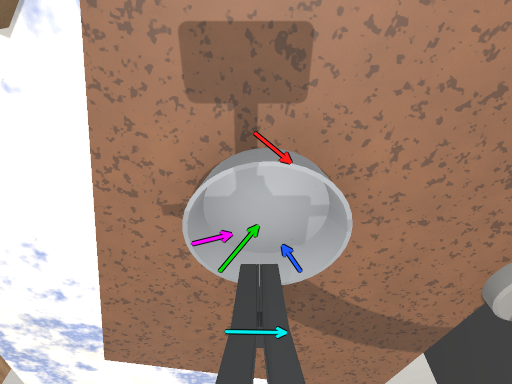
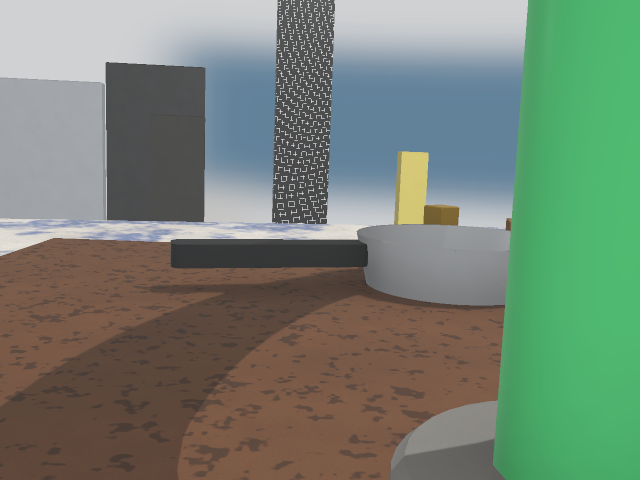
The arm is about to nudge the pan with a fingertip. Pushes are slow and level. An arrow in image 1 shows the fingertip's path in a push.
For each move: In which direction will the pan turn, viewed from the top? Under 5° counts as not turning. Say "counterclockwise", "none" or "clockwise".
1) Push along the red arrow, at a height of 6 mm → clockwise
